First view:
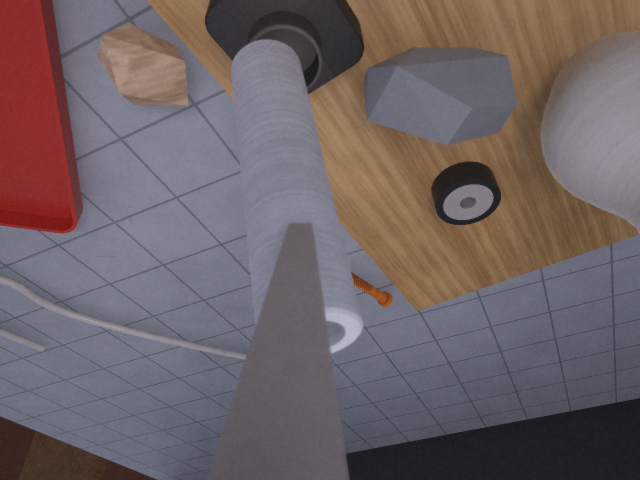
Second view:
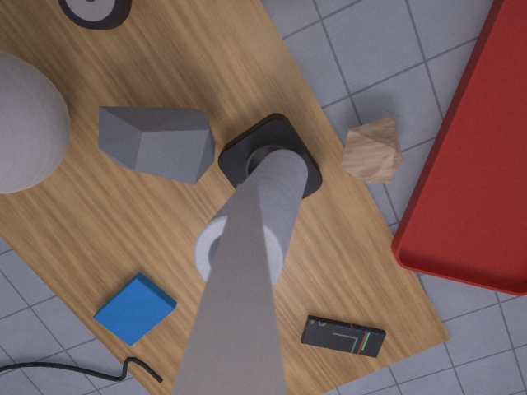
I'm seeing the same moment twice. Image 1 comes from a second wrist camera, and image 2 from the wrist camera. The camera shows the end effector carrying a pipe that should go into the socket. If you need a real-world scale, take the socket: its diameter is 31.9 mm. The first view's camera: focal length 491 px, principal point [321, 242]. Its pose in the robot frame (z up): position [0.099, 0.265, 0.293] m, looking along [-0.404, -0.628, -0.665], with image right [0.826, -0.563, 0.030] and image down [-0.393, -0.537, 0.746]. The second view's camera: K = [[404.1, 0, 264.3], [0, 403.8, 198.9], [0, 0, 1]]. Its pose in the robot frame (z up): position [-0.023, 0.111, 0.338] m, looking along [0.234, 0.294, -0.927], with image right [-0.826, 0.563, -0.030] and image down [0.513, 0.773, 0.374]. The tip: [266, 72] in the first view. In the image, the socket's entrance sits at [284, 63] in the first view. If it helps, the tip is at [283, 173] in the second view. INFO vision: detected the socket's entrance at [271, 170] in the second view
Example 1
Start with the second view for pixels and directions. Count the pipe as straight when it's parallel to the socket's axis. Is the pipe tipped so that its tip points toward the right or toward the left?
Its tip points toward the right.
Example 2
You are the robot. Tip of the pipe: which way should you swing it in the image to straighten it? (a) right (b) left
b
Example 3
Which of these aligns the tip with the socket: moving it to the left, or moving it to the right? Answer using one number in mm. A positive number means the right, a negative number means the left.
-7.6
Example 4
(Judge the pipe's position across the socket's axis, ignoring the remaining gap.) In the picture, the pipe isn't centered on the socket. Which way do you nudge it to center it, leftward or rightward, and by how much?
Leftward, 7.6 mm
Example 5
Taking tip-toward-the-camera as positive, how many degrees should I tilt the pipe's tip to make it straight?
5.3 degrees
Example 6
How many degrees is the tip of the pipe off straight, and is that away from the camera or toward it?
5.3°, away from the camera
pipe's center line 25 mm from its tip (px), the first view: [272, 107]
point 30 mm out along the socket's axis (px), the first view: [282, 99]
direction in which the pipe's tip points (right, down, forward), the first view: [-0.16, -0.79, 0.59]
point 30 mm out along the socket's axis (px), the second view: [271, 186]
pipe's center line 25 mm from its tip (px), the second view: [278, 183]
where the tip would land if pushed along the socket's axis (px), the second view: [283, 170]
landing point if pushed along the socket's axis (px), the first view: [267, 64]
